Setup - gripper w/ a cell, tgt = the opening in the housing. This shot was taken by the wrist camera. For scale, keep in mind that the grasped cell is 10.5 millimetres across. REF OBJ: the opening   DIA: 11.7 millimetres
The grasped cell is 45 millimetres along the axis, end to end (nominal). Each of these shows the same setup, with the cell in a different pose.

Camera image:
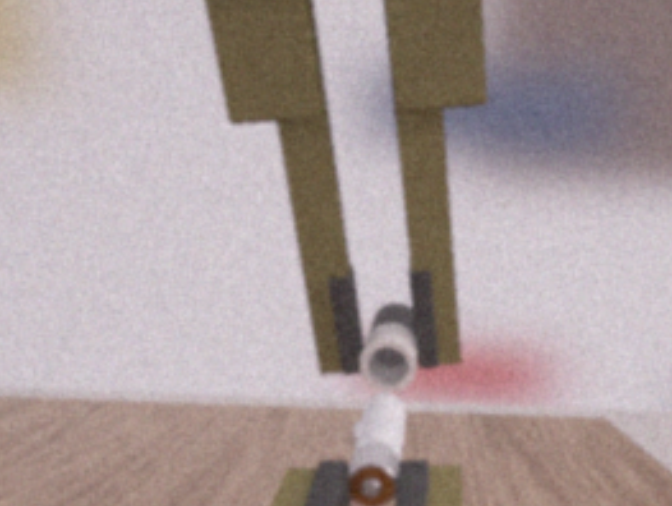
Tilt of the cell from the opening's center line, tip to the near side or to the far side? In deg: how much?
0°

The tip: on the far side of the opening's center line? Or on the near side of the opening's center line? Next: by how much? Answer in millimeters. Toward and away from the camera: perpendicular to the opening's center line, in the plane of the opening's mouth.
Far side, 3.7 mm
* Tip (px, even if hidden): [384, 412]
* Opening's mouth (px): [388, 366]

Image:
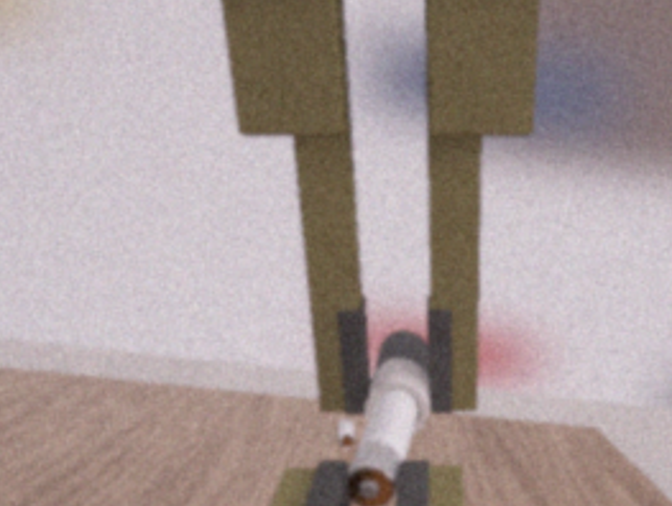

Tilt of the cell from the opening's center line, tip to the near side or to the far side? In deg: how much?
Near side, 1°

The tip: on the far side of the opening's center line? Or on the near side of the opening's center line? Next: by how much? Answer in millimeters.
Near side, 1.5 mm
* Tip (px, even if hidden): [396, 409]
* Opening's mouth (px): [397, 411]

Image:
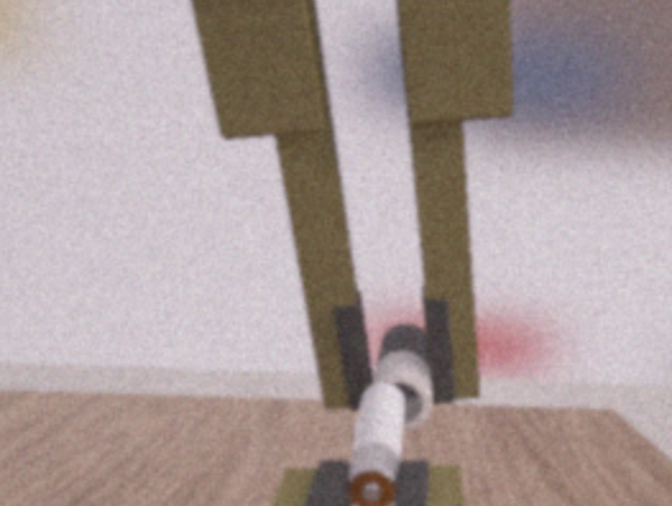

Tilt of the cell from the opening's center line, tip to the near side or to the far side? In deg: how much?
Near side, 3°

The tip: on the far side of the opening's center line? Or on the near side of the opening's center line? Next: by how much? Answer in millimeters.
Near side, 1.3 mm
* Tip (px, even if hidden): [383, 401]
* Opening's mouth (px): [400, 403]

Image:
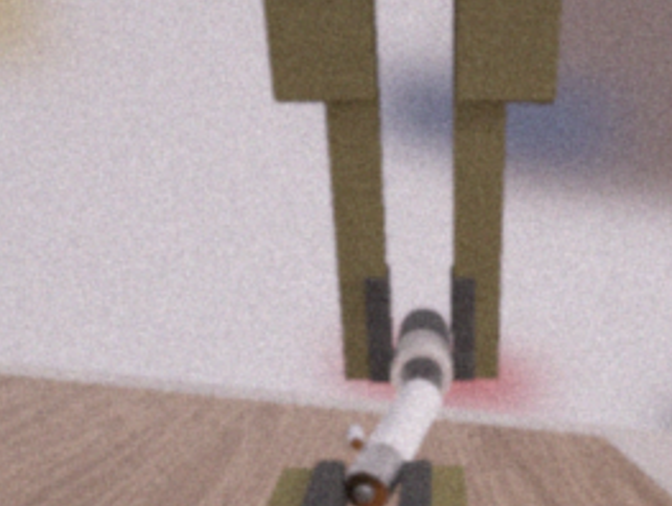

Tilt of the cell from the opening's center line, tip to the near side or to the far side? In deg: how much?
Near side, 9°

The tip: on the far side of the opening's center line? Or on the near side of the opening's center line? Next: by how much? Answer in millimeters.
Far side, 1.8 mm
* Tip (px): [420, 398]
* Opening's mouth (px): [421, 377]

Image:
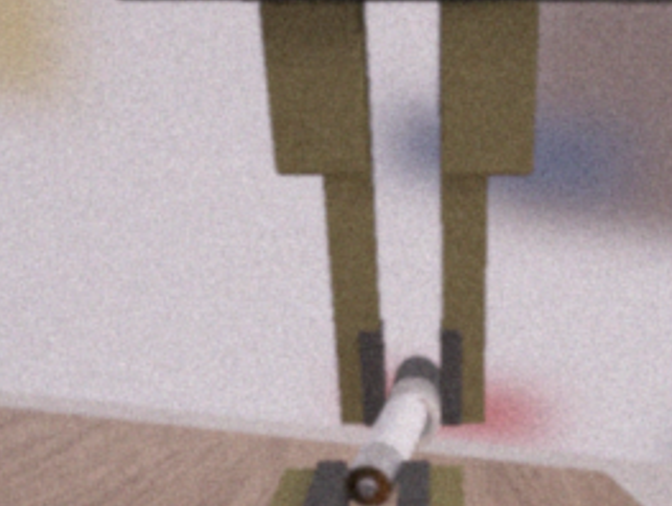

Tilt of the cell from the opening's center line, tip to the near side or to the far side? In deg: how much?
Near side, 4°

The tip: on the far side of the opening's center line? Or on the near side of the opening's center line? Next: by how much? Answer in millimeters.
Near side, 9.1 mm
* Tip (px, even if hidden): [406, 413]
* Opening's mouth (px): [411, 422]

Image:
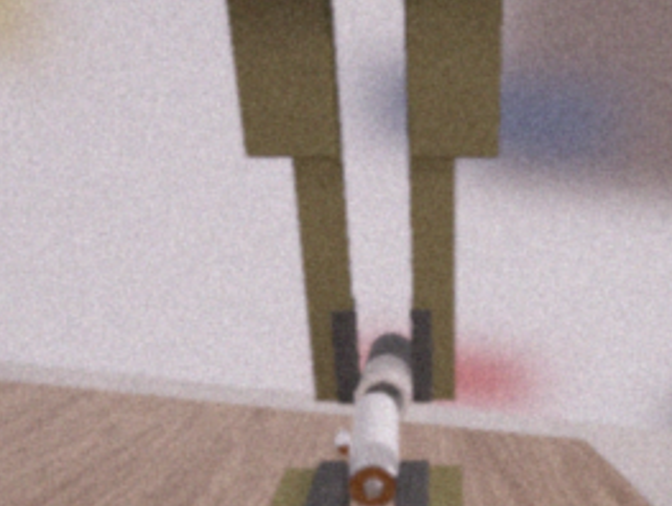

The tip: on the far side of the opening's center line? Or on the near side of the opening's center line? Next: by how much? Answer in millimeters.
Near side, 6.4 mm
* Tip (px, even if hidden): [376, 412]
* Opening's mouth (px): [383, 400]

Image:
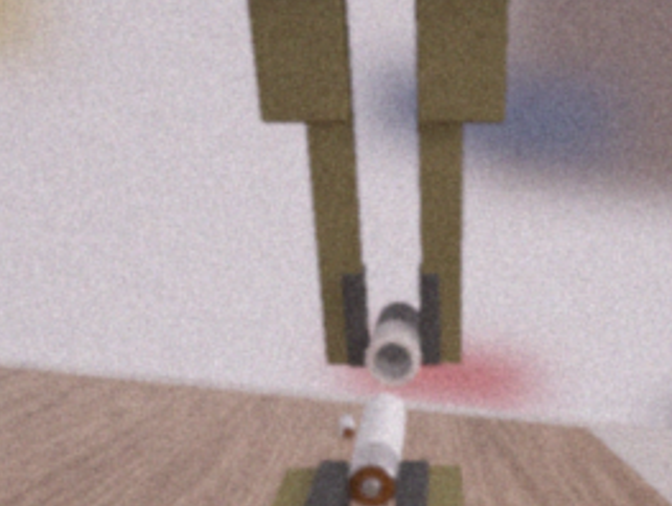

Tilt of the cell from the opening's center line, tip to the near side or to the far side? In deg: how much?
0°

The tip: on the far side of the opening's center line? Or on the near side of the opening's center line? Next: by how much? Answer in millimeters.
Far side, 1.8 mm
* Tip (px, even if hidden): [384, 412]
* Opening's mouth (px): [392, 361]

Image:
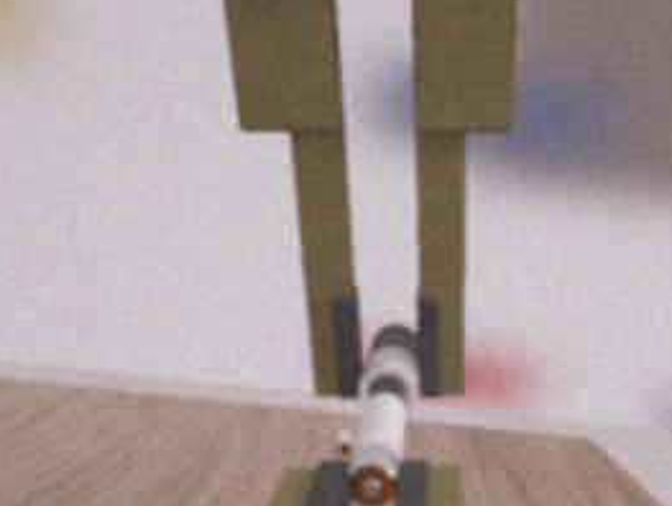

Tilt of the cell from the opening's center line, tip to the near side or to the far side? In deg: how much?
0°

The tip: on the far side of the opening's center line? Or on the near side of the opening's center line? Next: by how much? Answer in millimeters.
0.0 mm
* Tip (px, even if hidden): [384, 412]
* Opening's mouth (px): [387, 394]
